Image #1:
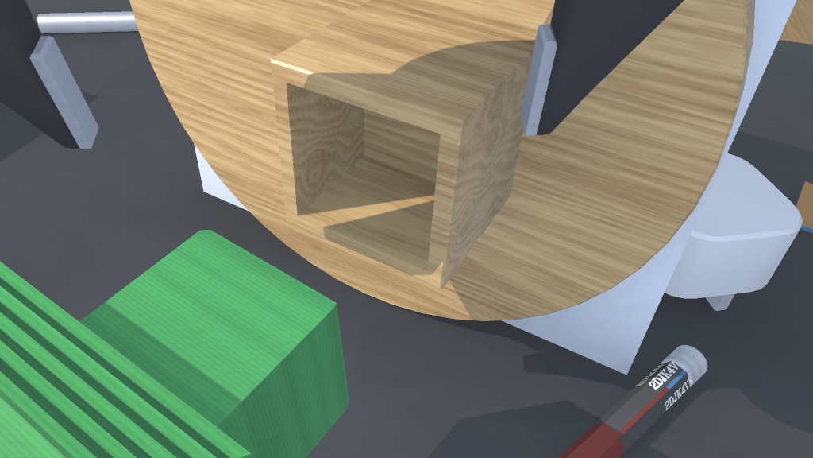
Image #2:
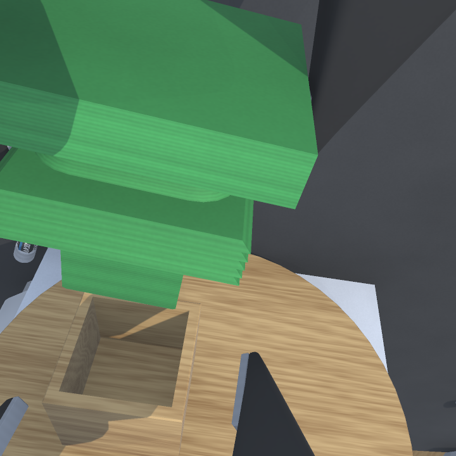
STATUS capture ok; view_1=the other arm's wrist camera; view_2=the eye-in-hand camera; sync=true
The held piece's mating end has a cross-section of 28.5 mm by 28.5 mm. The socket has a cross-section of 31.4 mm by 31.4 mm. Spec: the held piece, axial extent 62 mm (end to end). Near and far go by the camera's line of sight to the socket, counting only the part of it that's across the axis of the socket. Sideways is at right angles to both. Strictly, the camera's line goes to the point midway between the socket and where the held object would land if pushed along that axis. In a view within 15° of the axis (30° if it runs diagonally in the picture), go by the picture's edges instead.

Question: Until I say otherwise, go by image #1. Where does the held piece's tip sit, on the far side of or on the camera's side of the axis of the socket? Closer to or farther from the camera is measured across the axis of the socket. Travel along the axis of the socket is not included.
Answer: far side
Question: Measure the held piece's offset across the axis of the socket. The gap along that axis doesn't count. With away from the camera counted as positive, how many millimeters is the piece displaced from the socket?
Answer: 9.8 mm
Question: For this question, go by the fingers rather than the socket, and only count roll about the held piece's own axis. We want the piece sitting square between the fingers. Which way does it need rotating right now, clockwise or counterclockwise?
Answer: It needs rotating counterclockwise, by 7.2°.
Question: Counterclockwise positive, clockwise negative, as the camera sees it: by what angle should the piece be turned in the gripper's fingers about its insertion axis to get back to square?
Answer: 7.2°
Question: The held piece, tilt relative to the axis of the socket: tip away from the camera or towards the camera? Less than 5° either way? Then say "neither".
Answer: towards
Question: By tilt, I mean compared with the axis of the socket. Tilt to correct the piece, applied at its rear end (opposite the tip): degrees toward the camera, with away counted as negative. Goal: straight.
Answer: 7.2°
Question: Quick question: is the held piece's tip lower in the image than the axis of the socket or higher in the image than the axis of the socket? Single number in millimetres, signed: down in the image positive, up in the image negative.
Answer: 7.7
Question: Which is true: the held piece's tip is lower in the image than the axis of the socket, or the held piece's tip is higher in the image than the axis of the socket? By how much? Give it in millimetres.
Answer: lower, 7.7 mm
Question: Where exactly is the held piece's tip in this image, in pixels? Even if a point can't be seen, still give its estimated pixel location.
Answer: (282, 317)
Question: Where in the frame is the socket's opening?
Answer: (359, 180)
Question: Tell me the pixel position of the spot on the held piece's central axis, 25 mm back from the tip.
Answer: (167, 427)
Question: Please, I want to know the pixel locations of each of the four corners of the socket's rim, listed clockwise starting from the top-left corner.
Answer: (286, 82), (440, 133), (427, 270), (297, 216)
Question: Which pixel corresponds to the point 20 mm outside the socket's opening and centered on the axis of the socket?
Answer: (295, 240)
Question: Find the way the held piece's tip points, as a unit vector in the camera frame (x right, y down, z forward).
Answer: [0.58, -0.57, 0.58]
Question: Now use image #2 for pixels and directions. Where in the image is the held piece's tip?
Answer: (132, 260)
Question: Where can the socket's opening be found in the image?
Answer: (129, 347)
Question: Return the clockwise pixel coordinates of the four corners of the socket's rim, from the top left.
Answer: (92, 296), (189, 310), (171, 407), (58, 391)
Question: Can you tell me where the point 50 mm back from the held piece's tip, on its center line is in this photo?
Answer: (150, 96)
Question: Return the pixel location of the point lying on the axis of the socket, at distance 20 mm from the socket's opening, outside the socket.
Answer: (125, 312)
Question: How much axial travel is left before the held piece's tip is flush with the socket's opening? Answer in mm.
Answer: 26.4 mm
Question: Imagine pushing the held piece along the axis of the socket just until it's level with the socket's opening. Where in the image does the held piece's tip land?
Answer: (135, 311)
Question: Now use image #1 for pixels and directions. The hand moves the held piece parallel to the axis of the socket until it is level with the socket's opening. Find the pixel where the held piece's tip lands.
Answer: (363, 232)
